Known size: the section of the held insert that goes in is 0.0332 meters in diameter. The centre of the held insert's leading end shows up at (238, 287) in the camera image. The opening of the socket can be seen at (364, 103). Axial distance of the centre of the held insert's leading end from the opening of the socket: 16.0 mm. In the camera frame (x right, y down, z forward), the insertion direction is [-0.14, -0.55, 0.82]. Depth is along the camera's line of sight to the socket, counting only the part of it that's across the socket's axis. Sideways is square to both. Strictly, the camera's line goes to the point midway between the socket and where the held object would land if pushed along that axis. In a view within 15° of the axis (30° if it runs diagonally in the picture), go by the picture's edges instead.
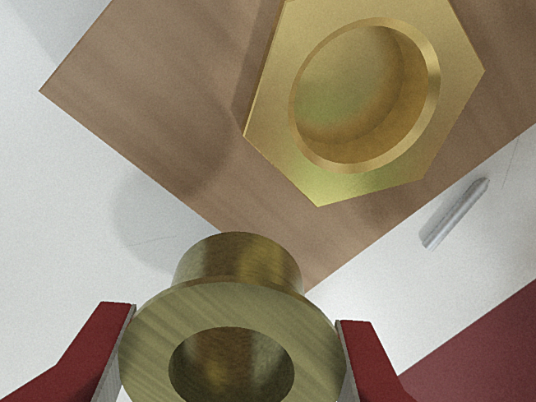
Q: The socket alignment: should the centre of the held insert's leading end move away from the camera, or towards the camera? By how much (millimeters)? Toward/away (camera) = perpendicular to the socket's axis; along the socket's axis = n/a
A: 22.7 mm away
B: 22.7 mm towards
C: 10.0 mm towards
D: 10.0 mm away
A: B
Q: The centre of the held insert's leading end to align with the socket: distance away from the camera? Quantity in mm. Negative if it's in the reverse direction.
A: -22.7
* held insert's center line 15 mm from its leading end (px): (234, 328)
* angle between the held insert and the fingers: 0.0 degrees
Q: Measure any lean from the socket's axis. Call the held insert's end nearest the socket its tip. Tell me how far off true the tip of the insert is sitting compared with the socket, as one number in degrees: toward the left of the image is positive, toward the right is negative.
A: -6.0°
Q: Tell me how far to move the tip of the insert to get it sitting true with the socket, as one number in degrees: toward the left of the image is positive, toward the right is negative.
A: 6.0°
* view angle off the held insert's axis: 37.1 degrees
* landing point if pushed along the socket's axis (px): (231, 249)
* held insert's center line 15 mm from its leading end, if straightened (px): (246, 333)
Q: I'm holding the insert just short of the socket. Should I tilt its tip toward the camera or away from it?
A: Toward the camera.
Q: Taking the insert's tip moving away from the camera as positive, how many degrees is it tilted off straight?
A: 9.9°
